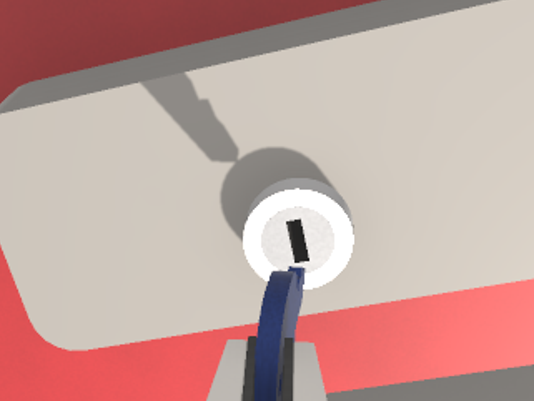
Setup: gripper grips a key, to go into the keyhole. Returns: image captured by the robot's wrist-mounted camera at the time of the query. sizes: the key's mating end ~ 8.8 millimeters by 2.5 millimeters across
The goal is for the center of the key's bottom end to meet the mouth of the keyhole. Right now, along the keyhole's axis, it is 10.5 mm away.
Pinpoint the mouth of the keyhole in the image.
(297, 241)
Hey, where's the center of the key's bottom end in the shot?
(298, 273)
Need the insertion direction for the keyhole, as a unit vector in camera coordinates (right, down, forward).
[0.12, -0.54, 0.83]
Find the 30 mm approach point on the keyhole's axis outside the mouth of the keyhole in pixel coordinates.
(292, 314)
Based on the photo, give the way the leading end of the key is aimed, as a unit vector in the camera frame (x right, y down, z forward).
[0.20, -0.51, 0.83]
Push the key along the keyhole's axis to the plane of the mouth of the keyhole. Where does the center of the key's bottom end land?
(299, 250)
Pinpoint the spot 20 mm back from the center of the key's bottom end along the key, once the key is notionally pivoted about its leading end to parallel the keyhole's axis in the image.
(294, 325)
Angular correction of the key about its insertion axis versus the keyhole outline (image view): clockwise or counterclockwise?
counterclockwise
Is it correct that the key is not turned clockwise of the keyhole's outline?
No
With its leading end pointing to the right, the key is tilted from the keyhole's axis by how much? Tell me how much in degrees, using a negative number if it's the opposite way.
+5
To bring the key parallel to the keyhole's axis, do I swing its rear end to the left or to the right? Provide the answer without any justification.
Right
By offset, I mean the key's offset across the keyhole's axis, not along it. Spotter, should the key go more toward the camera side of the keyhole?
Yes
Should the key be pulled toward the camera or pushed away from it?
pulled
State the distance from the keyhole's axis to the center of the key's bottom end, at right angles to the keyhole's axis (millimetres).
2.0
